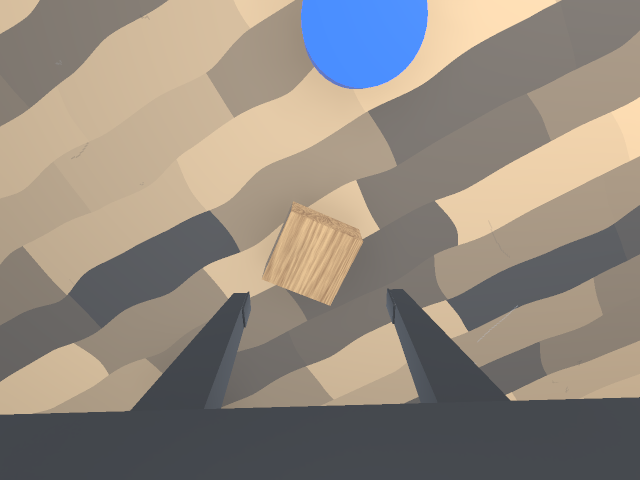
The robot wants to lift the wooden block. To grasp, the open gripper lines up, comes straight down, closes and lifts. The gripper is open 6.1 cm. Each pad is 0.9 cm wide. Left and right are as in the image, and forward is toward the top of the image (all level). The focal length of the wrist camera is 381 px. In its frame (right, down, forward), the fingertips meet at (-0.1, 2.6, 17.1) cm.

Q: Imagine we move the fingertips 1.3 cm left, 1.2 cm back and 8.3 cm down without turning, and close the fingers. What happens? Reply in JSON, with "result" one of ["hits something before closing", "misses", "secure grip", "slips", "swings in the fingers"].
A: {"result": "hits something before closing"}

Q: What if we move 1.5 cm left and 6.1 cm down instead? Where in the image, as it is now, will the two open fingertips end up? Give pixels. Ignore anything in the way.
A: (241, 250) and (343, 248)

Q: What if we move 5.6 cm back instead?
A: (257, 399) and (379, 396)
